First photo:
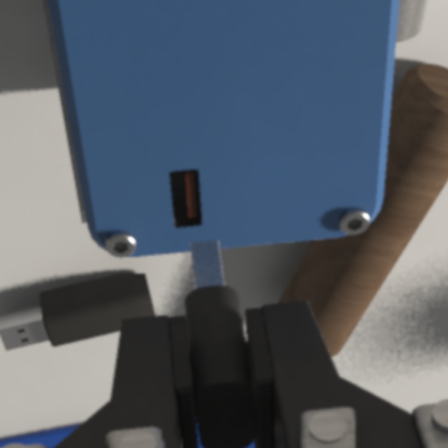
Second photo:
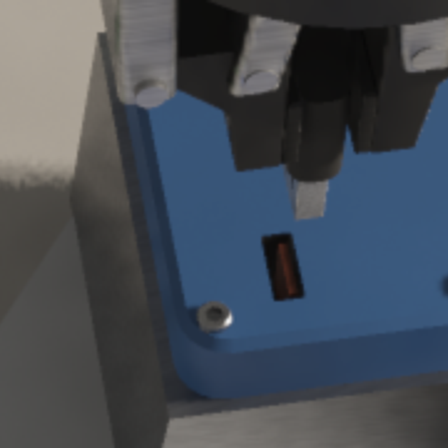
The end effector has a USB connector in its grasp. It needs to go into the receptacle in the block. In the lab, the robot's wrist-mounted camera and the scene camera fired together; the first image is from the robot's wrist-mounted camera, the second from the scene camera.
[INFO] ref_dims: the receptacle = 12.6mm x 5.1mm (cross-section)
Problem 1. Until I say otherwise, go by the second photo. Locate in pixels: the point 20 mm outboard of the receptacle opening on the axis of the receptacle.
[291, 192]

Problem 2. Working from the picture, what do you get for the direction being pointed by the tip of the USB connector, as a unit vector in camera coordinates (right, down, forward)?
[0.08, 0.44, 0.90]

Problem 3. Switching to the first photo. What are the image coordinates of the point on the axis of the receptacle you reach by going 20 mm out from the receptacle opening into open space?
[195, 277]

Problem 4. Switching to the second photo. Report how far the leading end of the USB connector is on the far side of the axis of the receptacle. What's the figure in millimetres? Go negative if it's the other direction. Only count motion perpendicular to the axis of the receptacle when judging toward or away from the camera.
2

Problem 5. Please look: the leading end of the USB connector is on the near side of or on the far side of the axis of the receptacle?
Far side

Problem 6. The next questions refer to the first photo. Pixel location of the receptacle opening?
[186, 199]

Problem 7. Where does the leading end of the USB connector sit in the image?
[206, 268]

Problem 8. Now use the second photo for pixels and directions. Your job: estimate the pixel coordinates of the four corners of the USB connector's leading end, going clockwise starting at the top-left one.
[280, 157], [309, 153], [323, 217], [294, 221]

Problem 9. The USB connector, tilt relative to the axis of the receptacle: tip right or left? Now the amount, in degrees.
0.0°

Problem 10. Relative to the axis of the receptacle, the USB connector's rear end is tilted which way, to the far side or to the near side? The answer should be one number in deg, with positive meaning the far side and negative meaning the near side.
0.0

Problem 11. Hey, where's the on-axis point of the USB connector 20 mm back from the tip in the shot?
[311, 107]

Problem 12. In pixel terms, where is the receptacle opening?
[282, 266]

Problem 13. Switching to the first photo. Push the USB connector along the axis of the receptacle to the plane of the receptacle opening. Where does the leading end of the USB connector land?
[196, 192]

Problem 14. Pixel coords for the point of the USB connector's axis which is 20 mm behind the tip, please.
[218, 360]

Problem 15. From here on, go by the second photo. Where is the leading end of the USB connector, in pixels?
[301, 187]

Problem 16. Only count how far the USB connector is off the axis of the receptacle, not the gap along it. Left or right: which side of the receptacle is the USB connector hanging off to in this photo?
right

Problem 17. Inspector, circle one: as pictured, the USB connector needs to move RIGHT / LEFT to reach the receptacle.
Left

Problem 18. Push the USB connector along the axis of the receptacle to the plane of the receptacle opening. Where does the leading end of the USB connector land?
[293, 258]

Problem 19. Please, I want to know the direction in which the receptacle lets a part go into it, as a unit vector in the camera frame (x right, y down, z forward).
[0.08, 0.44, 0.90]

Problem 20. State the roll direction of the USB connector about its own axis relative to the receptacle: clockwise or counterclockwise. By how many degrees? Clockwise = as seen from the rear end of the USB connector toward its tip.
0.2° counterclockwise

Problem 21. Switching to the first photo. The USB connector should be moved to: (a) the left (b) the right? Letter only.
a

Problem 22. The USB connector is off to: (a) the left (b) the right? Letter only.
b
